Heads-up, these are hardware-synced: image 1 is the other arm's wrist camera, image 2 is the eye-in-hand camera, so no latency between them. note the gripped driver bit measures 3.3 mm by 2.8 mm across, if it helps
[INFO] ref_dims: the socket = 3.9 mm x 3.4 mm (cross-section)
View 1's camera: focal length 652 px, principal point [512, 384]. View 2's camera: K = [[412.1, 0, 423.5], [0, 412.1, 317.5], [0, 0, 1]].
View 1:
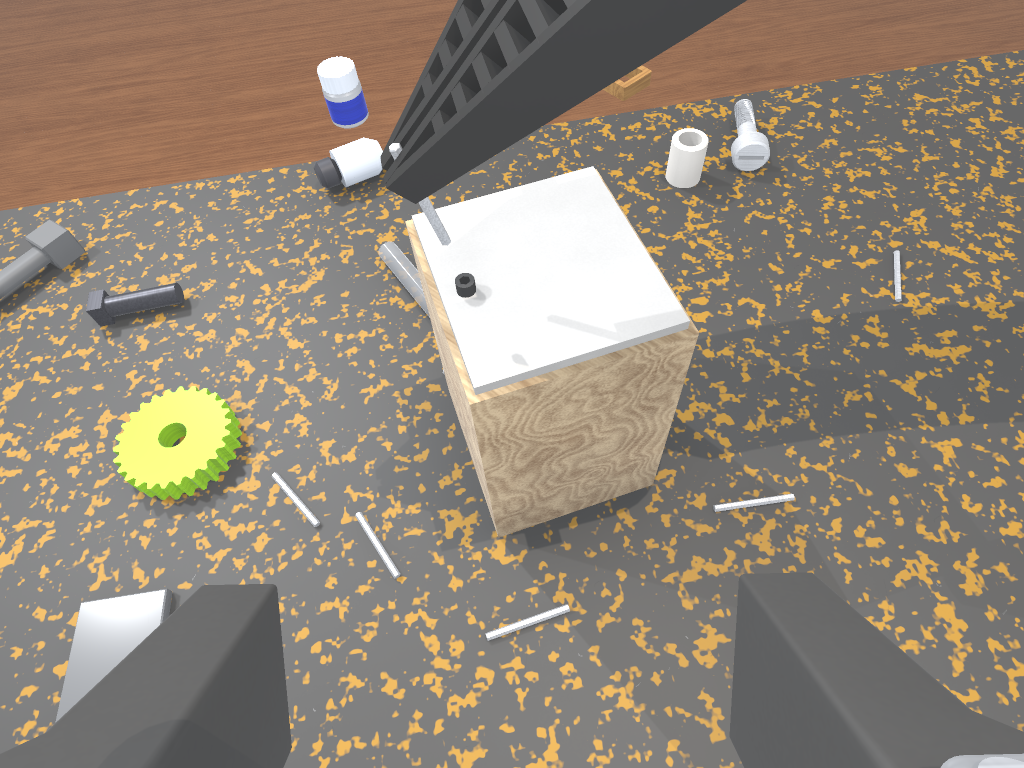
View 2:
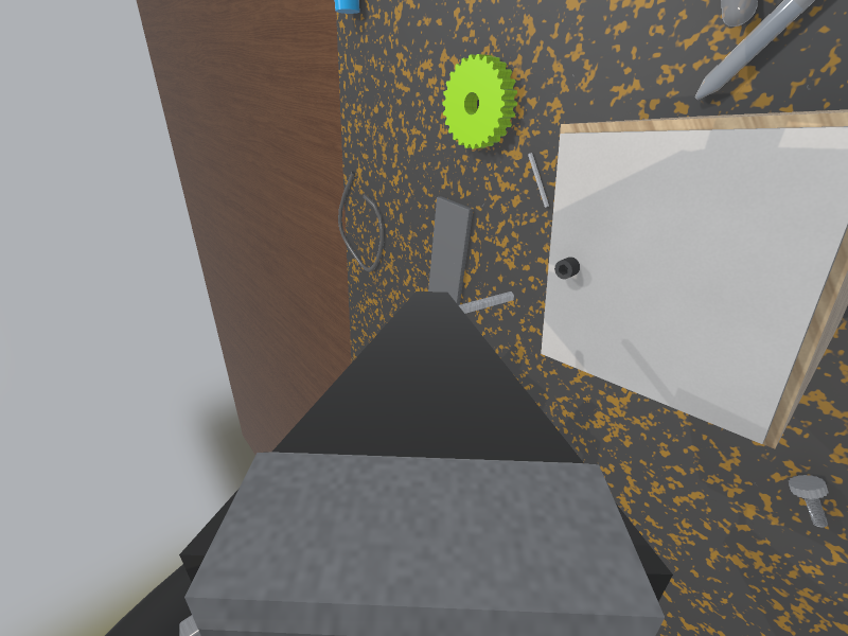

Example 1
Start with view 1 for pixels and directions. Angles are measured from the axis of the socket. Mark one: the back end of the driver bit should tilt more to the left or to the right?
right

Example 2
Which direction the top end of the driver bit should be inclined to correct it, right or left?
It should be inclined to the right.

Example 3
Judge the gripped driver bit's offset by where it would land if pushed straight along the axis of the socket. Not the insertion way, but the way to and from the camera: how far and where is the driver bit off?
4 mm too close to the camera

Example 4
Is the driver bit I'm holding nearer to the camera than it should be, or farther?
It's nearer than it should be.

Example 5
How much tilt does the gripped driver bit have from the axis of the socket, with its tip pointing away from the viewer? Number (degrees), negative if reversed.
2
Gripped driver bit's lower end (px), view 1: [446, 242]
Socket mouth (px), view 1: [464, 280]
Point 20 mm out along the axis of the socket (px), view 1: [457, 236]
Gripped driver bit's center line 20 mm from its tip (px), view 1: [420, 194]
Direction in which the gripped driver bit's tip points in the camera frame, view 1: [0.27, 0.46, 0.85]
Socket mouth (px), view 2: [563, 269]
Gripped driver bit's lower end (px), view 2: [511, 295]
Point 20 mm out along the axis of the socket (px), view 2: [527, 285]
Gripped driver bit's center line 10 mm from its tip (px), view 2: [485, 302]
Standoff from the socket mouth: 23 mm
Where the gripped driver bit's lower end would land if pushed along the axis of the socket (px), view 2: [551, 278]
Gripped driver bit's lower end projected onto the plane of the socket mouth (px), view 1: [456, 292]

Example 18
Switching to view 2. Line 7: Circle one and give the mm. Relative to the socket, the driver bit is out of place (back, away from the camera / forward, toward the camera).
Back, away from the camera, 6 mm

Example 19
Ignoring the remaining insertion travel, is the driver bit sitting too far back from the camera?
Yes.

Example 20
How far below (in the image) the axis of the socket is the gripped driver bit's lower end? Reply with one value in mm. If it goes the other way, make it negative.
1
